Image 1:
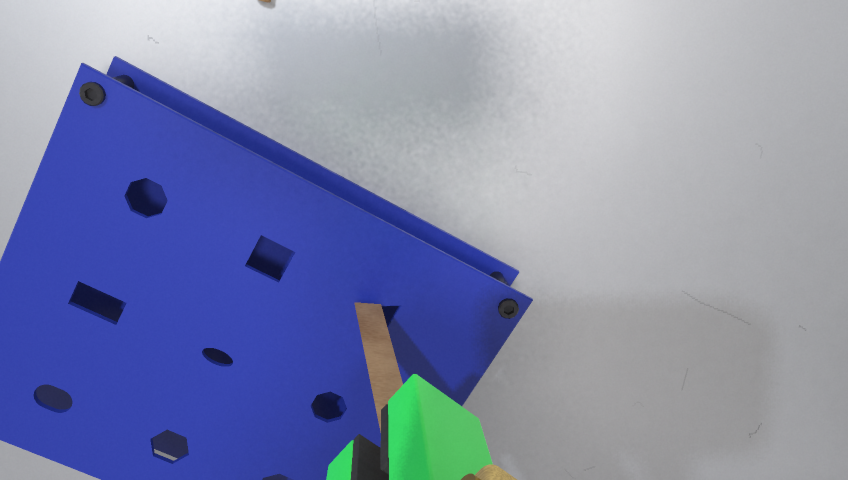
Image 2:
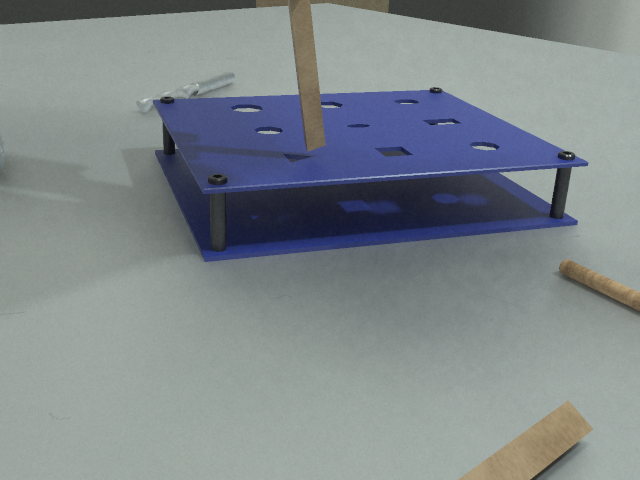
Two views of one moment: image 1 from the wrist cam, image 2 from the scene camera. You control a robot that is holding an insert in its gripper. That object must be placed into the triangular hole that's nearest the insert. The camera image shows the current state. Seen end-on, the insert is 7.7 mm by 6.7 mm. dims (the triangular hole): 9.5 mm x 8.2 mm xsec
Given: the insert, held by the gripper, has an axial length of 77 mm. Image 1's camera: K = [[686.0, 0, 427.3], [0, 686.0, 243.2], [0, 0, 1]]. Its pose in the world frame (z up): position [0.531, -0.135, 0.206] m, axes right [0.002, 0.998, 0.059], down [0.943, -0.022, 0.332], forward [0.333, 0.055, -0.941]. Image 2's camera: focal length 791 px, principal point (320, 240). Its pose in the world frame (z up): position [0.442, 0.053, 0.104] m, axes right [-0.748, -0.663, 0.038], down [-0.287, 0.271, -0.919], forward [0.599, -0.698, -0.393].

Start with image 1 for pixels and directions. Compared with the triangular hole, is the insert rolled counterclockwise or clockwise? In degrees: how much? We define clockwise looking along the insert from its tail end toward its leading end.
10° clockwise
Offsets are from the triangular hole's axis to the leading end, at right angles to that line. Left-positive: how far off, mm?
5.1 mm
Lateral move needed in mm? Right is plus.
5.1 mm
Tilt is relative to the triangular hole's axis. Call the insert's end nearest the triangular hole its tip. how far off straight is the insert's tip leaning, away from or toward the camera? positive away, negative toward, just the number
-4°
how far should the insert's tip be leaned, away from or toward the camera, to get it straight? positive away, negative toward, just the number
+4°
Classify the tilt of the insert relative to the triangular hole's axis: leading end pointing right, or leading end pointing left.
left
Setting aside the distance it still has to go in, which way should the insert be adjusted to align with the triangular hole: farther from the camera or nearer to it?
Farther
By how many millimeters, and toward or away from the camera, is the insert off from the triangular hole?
3.1 mm toward the camera.
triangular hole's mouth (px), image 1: (384, 315)
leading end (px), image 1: (366, 310)
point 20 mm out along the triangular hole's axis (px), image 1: (384, 347)
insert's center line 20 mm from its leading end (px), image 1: (375, 347)
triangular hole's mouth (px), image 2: (295, 157)
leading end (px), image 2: (312, 147)
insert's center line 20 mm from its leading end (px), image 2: (306, 89)
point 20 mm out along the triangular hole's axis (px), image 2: (296, 99)
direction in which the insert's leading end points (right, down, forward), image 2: [0.10, 0.89, 0.44]
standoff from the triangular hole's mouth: 3.4 mm
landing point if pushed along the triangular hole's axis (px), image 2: (312, 156)
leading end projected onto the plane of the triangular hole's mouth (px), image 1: (366, 305)
